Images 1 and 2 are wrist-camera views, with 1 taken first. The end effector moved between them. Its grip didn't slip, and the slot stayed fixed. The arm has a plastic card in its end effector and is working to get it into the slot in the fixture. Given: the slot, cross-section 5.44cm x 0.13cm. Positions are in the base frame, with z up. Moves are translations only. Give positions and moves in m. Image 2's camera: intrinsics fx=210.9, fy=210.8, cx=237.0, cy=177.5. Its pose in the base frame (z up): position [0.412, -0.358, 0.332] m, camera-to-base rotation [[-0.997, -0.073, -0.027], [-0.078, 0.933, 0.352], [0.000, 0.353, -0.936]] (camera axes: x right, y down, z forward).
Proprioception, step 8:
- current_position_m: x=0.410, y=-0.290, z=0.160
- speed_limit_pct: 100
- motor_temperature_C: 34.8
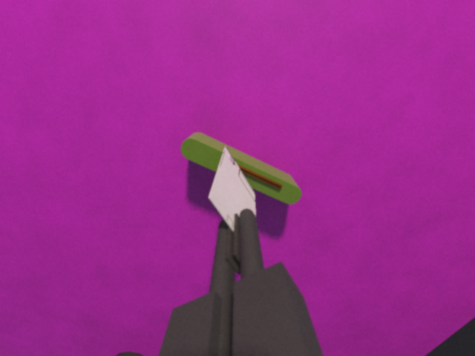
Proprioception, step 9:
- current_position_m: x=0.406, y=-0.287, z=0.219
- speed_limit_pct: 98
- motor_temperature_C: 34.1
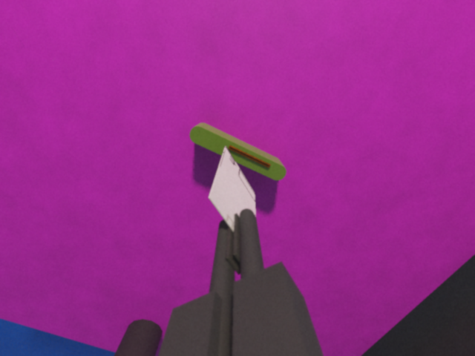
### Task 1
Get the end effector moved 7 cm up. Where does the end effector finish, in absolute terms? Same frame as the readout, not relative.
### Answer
x=0.406, y=-0.287, z=0.289
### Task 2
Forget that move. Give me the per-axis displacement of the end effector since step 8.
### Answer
x=-0.004, y=0.003, z=0.059
